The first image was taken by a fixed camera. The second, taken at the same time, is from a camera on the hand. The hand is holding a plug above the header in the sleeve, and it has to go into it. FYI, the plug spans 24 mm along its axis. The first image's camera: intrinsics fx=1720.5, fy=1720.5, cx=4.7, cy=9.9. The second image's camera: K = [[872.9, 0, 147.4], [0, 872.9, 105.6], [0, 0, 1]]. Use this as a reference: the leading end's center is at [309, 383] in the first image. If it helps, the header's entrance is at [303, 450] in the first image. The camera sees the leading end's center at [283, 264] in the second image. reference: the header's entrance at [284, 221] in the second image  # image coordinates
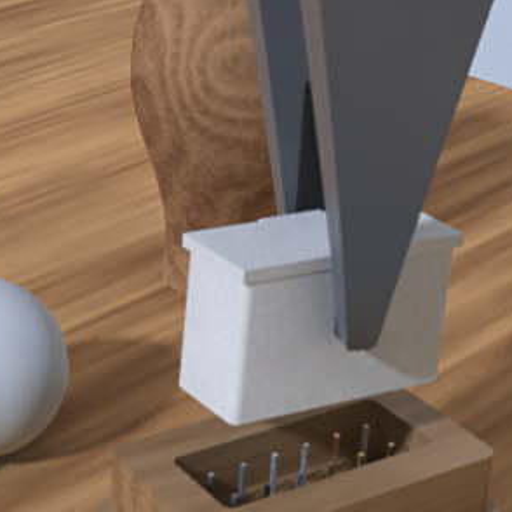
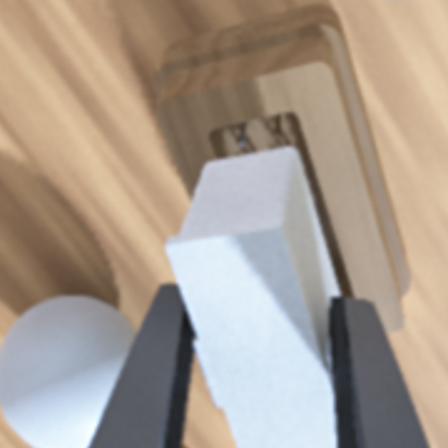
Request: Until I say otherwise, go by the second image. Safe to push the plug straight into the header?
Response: No. Swing the plug's back end 4° right and 3° away from the camera, pivoting on its leading end. Then slide it straight in.

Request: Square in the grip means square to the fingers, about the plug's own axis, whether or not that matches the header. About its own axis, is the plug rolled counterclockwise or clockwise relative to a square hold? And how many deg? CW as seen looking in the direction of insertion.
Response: counterclockwise, 19°
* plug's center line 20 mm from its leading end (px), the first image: [322, 259]
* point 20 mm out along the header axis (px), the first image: [313, 334]
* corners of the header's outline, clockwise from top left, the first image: [170, 459], [371, 397], [434, 442], [227, 510]
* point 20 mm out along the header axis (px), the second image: [281, 298]
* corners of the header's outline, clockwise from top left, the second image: [206, 130], [296, 109], [357, 305], [274, 319]
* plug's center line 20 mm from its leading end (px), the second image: [269, 347]
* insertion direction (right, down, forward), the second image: [0.16, -0.45, 0.88]
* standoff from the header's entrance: 11.7 mm
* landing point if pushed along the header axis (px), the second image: [284, 221]
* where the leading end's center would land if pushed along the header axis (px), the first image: [303, 450]
